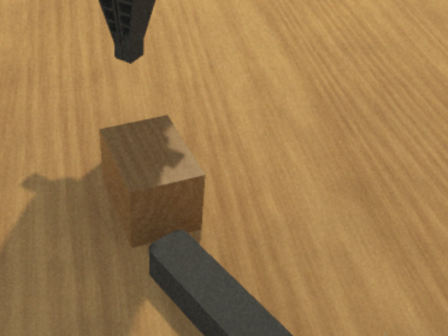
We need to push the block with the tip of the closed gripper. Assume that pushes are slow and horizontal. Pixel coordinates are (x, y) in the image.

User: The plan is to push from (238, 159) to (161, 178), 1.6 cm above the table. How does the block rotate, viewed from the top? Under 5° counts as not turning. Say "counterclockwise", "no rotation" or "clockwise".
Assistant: counterclockwise
